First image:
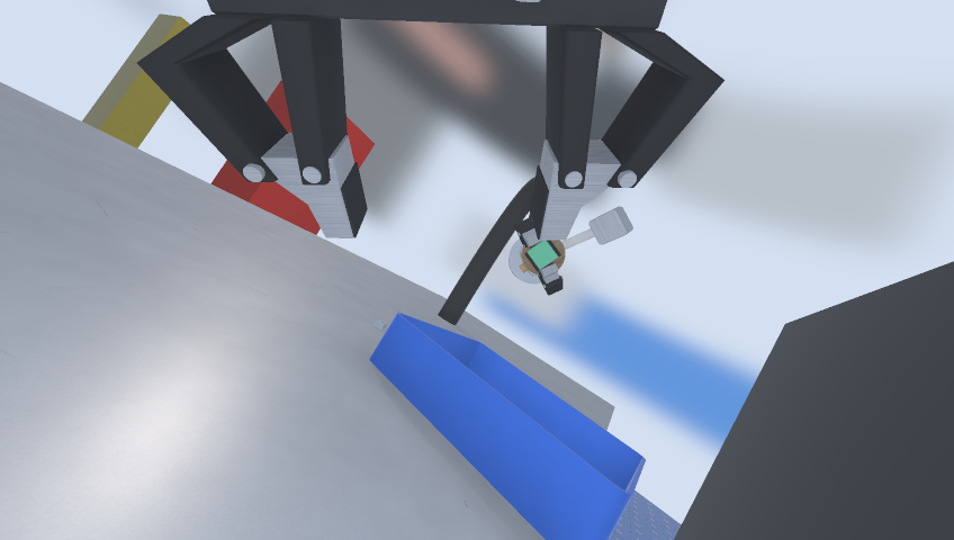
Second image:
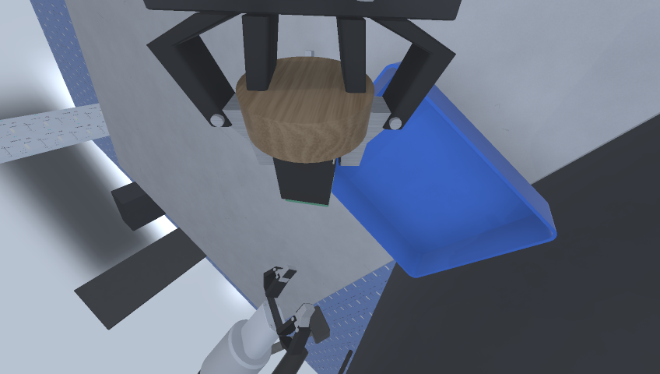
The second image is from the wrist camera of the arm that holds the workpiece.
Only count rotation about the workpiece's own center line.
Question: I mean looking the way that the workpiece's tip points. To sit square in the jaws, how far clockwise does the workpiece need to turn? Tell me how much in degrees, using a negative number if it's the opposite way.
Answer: -10

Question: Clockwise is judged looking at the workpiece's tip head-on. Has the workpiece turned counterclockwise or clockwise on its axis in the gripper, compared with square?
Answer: Counterclockwise

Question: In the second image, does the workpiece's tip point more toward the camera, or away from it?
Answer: Away
